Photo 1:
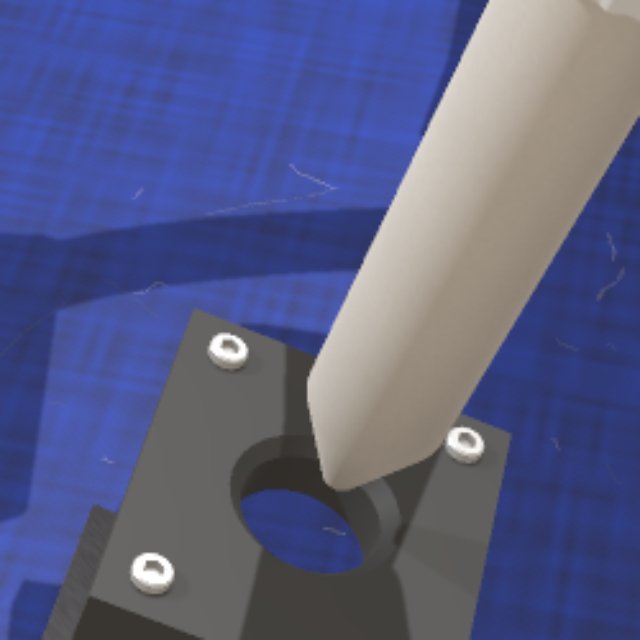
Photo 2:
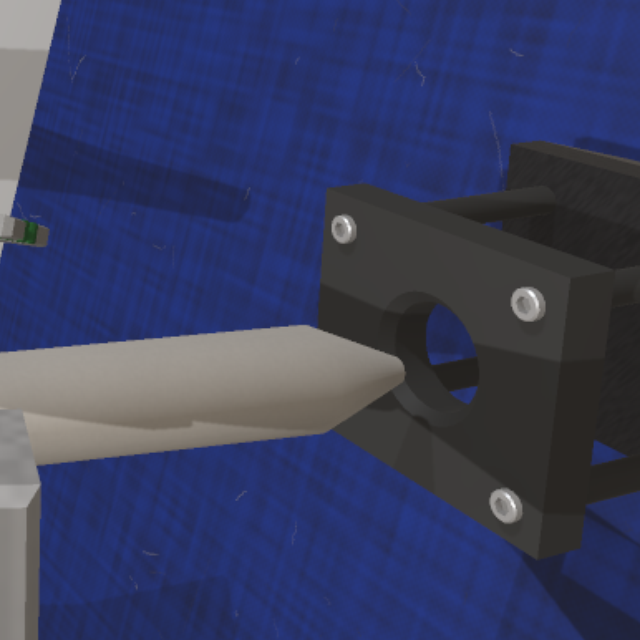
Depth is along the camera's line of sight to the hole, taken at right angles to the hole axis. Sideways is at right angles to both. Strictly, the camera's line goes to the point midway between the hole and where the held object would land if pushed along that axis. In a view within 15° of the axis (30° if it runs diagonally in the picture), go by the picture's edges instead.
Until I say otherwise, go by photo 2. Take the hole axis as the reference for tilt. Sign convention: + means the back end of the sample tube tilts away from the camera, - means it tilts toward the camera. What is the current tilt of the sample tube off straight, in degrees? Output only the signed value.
+7
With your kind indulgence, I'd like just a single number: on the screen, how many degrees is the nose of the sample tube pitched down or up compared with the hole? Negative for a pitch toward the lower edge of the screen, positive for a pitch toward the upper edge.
-5°
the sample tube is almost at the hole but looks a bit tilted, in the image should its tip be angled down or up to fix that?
its tip should be angled up.
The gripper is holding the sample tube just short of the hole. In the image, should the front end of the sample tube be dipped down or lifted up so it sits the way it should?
up
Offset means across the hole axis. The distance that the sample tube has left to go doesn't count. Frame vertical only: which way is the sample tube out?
Toward the bottom
